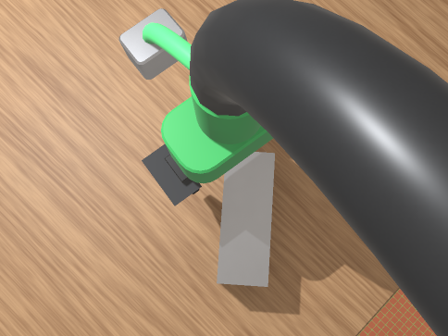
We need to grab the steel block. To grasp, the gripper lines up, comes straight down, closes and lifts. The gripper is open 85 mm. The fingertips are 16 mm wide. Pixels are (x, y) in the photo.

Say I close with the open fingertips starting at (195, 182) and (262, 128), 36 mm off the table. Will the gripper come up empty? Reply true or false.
true
